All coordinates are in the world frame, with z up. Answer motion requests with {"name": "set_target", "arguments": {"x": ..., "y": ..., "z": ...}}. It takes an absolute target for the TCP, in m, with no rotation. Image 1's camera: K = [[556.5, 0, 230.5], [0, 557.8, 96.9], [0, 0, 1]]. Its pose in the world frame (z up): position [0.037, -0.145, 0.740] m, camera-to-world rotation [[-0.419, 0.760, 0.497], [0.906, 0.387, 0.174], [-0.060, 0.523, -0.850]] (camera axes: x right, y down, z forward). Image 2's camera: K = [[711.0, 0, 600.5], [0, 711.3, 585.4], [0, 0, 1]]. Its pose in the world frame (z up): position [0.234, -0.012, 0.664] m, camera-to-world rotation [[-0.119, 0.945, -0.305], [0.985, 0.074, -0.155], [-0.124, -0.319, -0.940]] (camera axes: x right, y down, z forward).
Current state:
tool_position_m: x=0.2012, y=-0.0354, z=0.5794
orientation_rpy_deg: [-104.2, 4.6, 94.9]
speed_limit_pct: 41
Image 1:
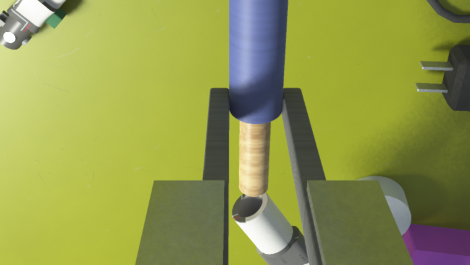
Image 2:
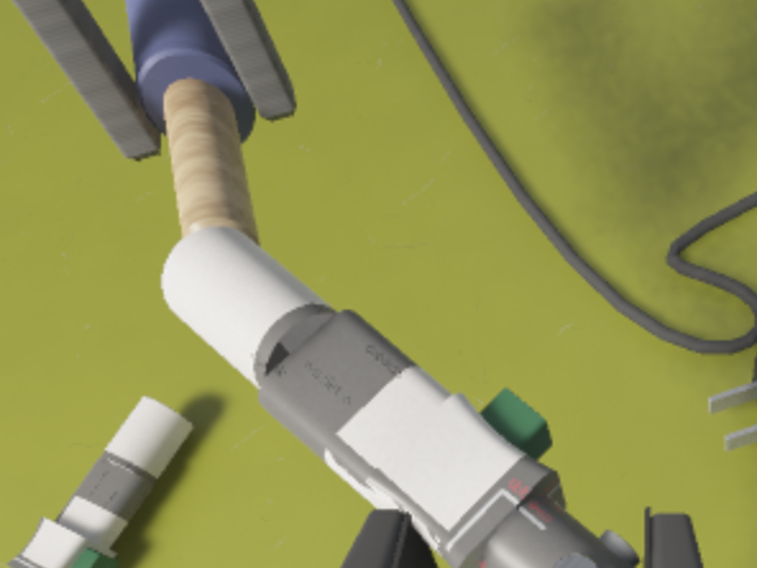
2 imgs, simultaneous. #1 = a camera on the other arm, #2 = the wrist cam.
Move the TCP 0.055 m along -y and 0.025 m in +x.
{"name": "set_target", "arguments": {"x": 0.2262, "y": -0.0904, "z": 0.5794}}
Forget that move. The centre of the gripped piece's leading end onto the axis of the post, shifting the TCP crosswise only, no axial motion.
{"name": "set_target", "arguments": {"x": 0.2007, "y": -0.0343, "z": 0.5775}}
